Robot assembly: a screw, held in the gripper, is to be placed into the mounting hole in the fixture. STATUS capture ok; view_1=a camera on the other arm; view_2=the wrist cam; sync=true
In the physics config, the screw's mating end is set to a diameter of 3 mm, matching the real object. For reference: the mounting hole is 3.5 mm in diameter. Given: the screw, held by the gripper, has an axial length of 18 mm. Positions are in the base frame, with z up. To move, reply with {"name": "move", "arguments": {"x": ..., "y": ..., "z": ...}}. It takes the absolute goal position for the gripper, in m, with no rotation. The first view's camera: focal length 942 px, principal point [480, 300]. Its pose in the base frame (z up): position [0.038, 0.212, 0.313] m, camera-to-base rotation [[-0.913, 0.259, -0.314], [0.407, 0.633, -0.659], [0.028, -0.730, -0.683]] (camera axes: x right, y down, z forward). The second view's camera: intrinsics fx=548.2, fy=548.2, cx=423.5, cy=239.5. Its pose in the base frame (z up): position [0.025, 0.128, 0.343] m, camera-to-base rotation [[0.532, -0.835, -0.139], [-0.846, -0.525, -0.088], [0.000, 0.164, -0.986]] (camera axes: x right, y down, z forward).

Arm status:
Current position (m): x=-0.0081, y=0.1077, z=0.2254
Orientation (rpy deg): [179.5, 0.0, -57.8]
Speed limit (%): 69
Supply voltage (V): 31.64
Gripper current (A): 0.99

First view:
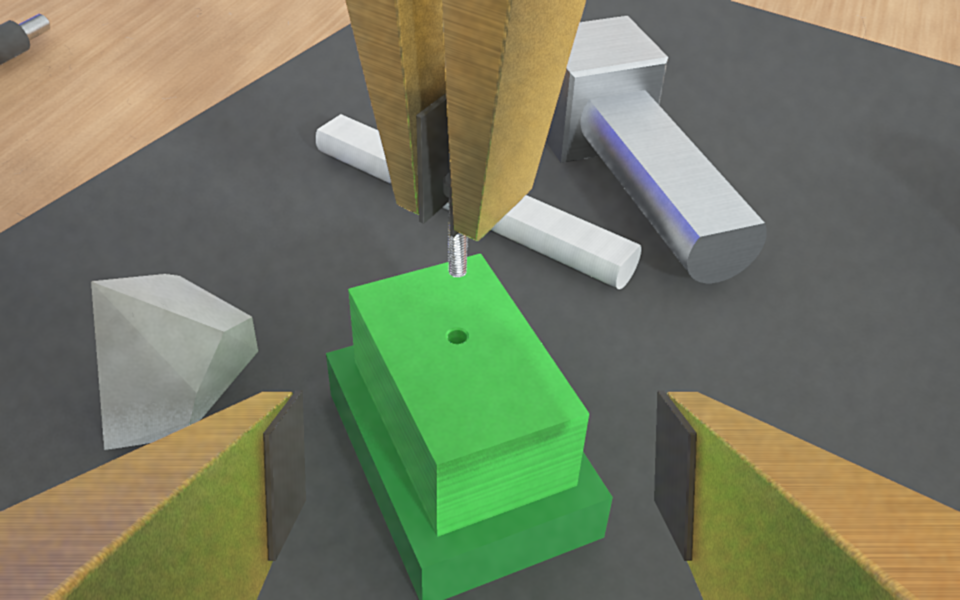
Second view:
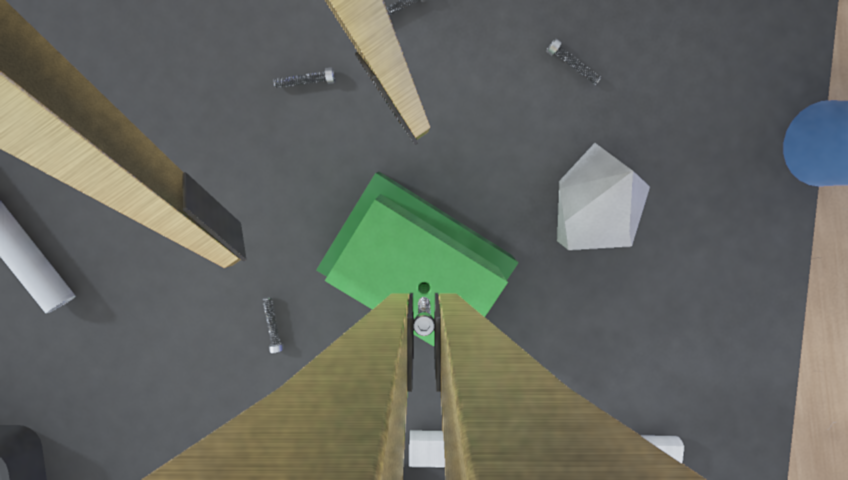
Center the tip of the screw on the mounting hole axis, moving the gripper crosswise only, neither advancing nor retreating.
{"name": "move", "arguments": {"x": -0.0083, "y": 0.1076, "z": 0.2254}}
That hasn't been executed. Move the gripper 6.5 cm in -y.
{"name": "move", "arguments": {"x": -0.0081, "y": 0.0427, "z": 0.2254}}
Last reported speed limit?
69%
